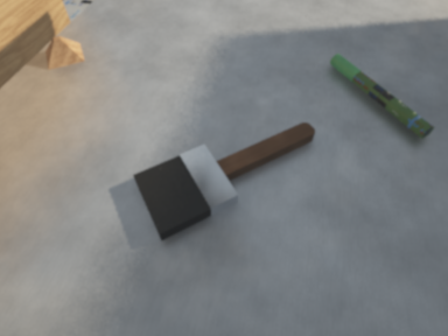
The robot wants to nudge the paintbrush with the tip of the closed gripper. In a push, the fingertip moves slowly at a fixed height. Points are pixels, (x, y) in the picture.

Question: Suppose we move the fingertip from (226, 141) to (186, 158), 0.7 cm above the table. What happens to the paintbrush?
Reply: It slides, and turns counterclockwise by about 15° (seen from above).
